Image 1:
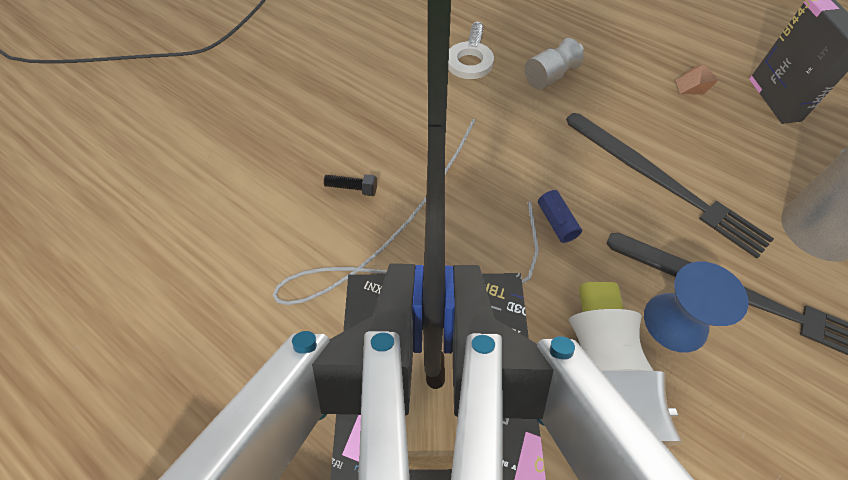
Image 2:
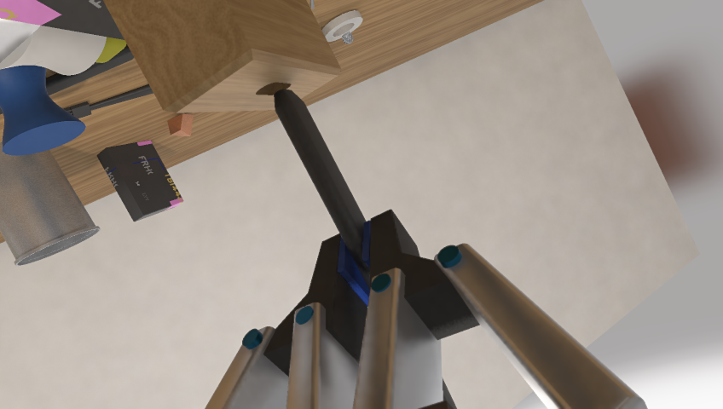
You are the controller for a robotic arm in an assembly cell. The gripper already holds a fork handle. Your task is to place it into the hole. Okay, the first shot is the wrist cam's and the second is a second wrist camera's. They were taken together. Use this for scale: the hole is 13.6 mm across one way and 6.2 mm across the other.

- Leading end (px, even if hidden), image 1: (432, 361)
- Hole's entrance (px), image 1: (435, 368)
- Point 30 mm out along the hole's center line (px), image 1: (436, 337)
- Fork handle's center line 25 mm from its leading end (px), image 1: (433, 335)
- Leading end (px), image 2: (282, 92)
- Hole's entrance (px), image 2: (274, 89)
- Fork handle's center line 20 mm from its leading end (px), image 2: (318, 161)
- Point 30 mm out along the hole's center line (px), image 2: (328, 192)
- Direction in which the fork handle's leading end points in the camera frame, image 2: [-0.46, -0.89, -0.07]
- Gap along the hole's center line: 1 mm
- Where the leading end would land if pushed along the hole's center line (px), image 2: (280, 87)
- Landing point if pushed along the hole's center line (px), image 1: (432, 362)
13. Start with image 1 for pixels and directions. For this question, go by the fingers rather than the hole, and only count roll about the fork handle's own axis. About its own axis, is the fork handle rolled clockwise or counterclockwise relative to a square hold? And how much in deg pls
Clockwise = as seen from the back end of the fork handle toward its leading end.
0°
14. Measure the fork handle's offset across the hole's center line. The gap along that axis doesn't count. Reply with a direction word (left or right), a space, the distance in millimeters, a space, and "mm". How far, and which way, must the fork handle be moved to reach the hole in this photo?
right 1 mm
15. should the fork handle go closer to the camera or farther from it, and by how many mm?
closer to the camera, 2 mm
